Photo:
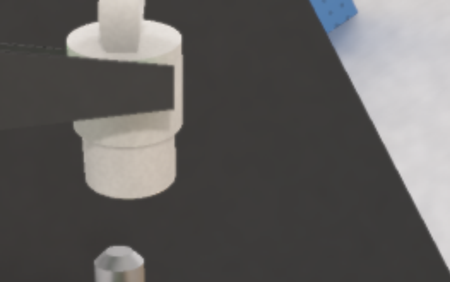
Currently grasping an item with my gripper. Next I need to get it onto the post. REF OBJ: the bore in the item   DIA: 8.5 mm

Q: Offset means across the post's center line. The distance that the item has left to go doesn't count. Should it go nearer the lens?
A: Yes

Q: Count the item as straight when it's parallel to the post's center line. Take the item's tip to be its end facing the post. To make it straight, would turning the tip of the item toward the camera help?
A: Yes

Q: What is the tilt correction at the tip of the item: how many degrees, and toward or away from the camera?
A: 10.8° toward the camera

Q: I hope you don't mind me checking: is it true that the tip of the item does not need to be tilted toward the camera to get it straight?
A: No

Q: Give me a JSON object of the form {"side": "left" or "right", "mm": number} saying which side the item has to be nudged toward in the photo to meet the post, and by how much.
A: {"side": "left", "mm": 2}

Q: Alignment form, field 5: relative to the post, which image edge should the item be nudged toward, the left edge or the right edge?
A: Left edge

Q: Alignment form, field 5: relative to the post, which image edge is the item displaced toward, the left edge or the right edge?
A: Right edge
